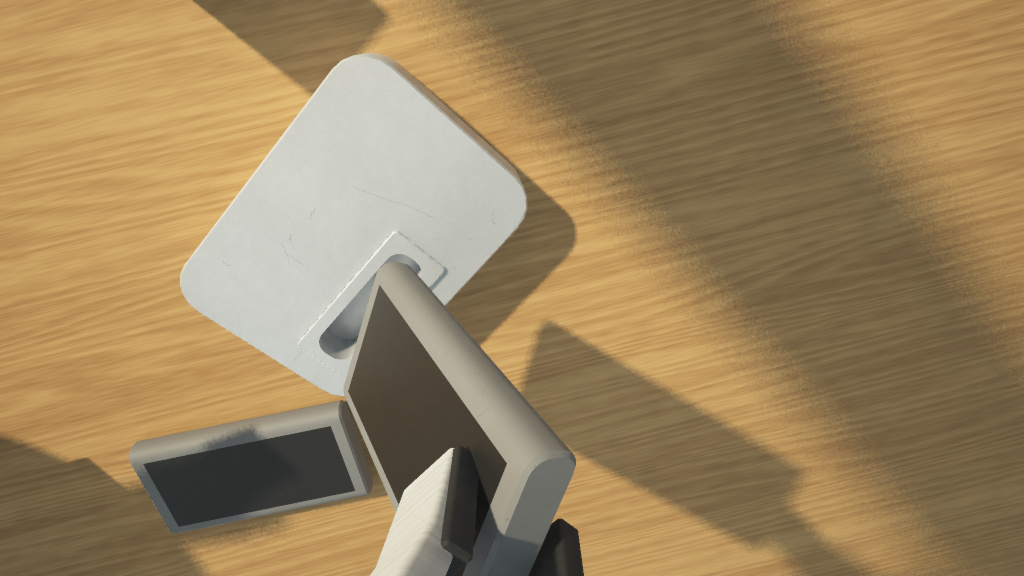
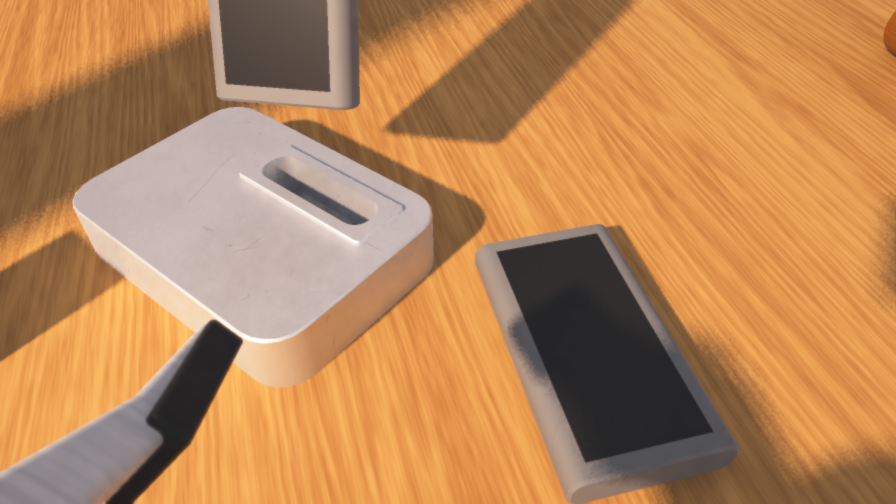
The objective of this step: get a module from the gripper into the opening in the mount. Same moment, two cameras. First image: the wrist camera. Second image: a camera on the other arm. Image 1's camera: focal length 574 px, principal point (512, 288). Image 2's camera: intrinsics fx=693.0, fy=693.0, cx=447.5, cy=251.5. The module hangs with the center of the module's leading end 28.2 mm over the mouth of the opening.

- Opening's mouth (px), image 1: (369, 308)
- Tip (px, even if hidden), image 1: (377, 332)
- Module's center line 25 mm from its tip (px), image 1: (405, 378)
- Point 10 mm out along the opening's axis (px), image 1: (365, 322)
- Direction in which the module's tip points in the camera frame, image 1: [-0.47, -0.41, 0.78]
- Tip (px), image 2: (287, 102)
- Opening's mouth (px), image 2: (318, 188)
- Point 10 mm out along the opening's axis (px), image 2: (313, 163)
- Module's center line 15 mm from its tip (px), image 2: (284, 50)
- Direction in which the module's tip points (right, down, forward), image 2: [-0.03, 0.93, 0.37]
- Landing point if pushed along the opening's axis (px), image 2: (302, 176)
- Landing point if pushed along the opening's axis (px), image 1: (387, 293)

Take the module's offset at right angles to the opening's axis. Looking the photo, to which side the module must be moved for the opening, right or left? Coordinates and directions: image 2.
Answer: Right

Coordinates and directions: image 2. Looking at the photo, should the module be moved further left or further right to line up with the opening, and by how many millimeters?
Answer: Further right, 4.1 mm

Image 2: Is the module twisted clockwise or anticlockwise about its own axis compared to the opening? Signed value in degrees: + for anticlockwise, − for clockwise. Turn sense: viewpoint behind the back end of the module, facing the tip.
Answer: +22

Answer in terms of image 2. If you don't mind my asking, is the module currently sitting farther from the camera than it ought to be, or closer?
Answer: farther

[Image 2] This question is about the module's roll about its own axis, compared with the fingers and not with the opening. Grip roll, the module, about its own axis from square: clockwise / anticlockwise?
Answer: Anticlockwise

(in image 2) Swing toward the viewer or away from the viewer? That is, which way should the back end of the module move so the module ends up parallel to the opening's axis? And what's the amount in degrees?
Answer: Toward, 22°

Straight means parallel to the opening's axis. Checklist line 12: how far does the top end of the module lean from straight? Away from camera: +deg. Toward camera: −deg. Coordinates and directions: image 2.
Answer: 22°

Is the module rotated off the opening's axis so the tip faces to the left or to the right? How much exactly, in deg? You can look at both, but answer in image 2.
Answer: Left, 8°

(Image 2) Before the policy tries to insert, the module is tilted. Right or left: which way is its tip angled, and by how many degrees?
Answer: Left, 8 degrees

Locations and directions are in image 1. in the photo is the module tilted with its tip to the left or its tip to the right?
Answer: left

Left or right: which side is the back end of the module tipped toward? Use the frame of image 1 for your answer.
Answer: Right
